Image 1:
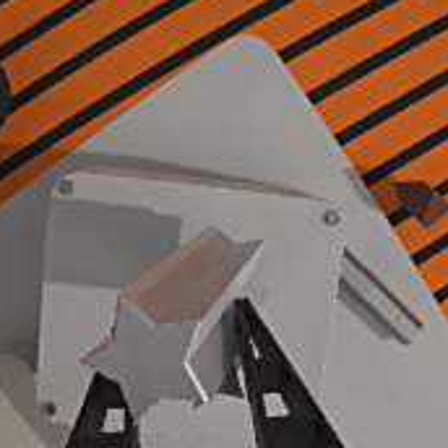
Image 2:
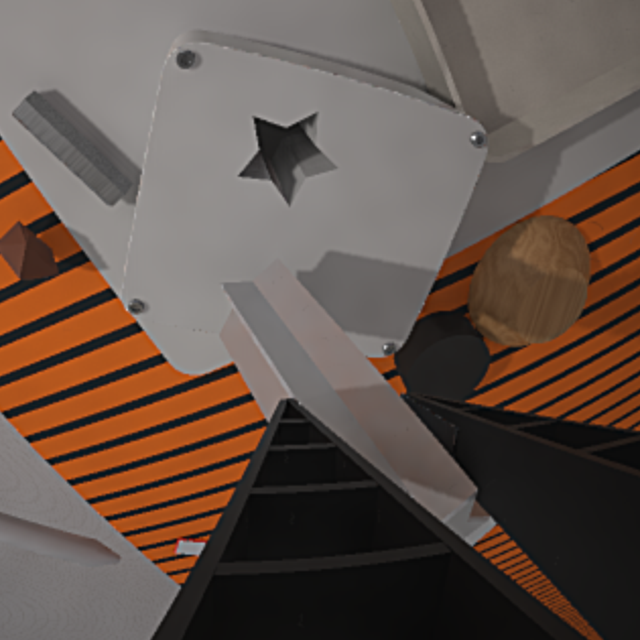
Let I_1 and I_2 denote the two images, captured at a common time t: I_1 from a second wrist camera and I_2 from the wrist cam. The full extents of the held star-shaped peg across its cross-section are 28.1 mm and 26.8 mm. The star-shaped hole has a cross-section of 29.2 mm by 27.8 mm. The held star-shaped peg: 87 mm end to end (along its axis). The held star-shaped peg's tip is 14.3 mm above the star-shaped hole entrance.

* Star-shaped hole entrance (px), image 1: (213, 371)
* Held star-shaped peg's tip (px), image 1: (230, 267)
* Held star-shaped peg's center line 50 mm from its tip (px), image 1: (191, 311)
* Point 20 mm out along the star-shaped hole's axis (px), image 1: (217, 392)
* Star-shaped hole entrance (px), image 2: (287, 156)
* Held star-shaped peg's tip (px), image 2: (258, 302)
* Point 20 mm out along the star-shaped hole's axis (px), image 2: (300, 181)
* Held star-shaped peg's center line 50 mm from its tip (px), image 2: (342, 418)
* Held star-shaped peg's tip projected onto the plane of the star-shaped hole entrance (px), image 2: (253, 277)
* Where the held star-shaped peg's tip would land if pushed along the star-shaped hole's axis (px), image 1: (226, 259)
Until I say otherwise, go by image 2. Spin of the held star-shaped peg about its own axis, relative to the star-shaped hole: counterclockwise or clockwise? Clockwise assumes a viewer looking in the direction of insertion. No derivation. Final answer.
Counterclockwise
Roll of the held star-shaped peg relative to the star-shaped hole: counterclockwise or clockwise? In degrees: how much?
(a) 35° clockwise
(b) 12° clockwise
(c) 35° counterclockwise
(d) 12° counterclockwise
d
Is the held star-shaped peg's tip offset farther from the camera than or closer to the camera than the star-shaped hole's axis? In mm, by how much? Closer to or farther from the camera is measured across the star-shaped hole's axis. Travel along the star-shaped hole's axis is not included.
Farther, 34 mm
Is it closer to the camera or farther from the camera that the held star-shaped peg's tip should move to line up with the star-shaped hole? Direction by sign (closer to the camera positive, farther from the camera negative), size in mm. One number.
34
